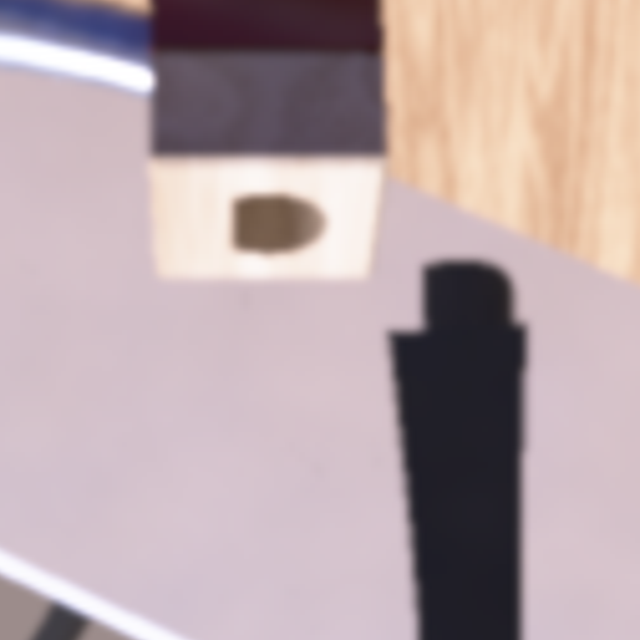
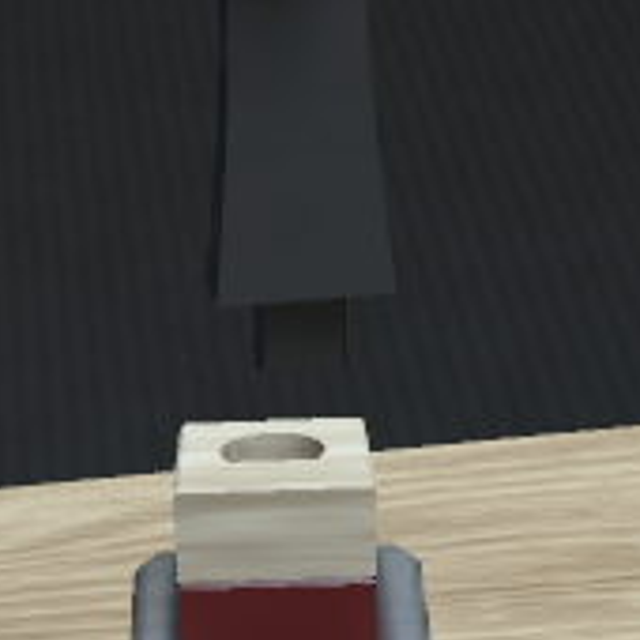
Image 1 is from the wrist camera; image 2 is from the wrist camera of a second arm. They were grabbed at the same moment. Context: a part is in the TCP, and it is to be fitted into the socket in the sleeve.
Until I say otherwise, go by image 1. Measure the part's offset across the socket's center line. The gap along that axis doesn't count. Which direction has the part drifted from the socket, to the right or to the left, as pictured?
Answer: It has drifted to the right.
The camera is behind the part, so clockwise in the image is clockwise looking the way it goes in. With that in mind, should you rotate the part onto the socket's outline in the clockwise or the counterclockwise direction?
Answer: Rotate it in the clockwise direction.
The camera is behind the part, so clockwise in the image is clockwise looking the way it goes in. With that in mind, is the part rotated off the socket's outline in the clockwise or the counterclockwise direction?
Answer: It's rotated off in the counterclockwise direction.
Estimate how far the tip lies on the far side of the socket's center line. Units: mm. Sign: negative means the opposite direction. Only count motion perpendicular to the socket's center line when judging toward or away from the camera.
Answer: 3.3
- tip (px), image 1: (455, 285)
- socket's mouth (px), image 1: (267, 224)
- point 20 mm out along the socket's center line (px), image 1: (273, 531)
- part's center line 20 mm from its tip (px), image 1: (468, 588)
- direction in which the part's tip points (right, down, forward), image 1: [-0.03, -0.98, 0.21]
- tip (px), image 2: (300, 363)
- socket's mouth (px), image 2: (272, 450)
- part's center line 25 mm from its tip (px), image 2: (291, 29)
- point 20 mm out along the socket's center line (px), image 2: (263, 170)
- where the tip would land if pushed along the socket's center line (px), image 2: (301, 397)
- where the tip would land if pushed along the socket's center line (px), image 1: (454, 244)
